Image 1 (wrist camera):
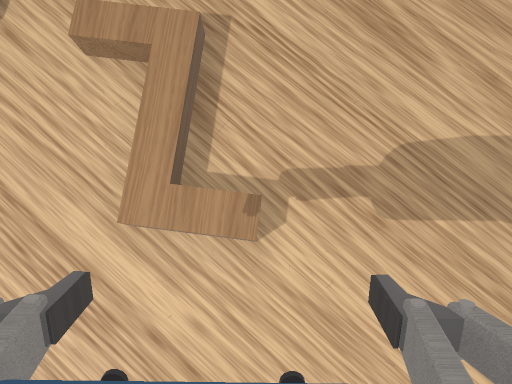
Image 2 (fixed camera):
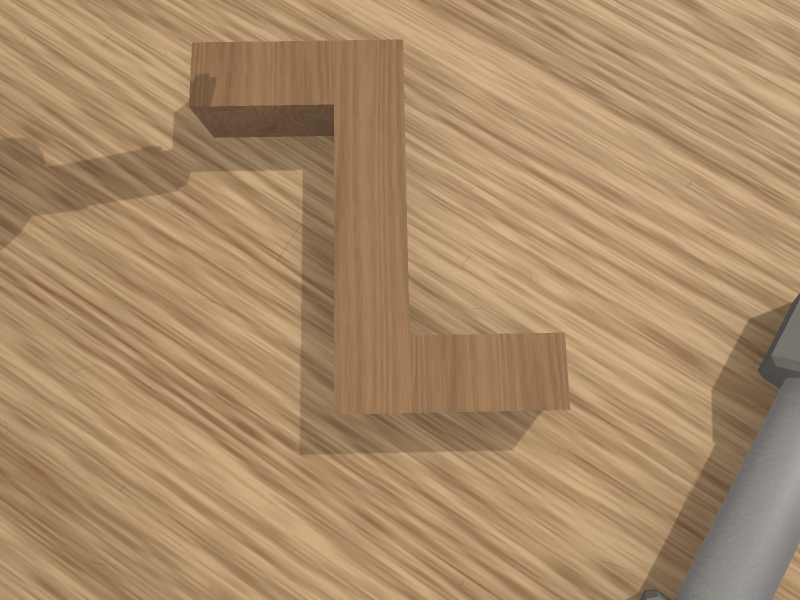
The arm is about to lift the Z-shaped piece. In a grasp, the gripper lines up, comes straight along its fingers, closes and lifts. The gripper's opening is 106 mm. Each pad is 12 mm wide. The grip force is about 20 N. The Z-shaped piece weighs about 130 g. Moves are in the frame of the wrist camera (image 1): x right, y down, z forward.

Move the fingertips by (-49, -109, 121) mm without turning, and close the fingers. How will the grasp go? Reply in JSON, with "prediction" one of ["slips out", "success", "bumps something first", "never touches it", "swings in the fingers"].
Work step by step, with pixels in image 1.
Open fingertips: (105, 92) and (248, 93)
Their height above the table: 8 mm
Way in: clear.
The fingers overlap it by 23 mm from their tips.
Width at the pads: 31 mm
Once gripped, the pads press on it about 5° from head-on.
Weight: about 130 g
Center of mass: (165, 118)
The pads can hold that.
Answer: {"prediction": "success"}

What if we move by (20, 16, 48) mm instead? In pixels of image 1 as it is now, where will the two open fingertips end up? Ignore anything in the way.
(174, 291) and (376, 293)

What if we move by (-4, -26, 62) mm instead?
(137, 209) and (325, 211)

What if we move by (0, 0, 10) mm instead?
(104, 278) and (360, 281)
